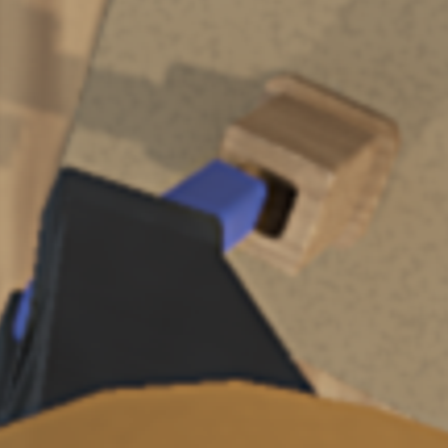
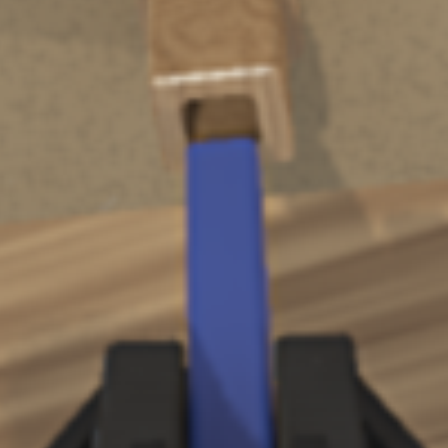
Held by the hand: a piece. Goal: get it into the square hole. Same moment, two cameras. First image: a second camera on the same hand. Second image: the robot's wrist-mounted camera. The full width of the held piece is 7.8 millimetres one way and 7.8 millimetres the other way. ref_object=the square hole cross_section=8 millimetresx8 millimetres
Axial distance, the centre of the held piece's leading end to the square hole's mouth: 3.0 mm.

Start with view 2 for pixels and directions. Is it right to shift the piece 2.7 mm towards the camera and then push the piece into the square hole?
Yes. It's already straight, so go ahead.
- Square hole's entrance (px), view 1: x=260, y=200
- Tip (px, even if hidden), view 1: x=231, y=197
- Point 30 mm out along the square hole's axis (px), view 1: x=150, y=283
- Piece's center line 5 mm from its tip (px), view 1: x=213, y=209
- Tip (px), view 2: x=223, y=162
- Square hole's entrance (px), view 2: x=221, y=123
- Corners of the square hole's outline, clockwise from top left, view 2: x=179, y=100, x=253, y=93, x=262, y=145, x=190, y=153
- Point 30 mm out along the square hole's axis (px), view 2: x=227, y=368
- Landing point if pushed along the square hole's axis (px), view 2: x=223, y=141
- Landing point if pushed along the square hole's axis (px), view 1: x=241, y=189
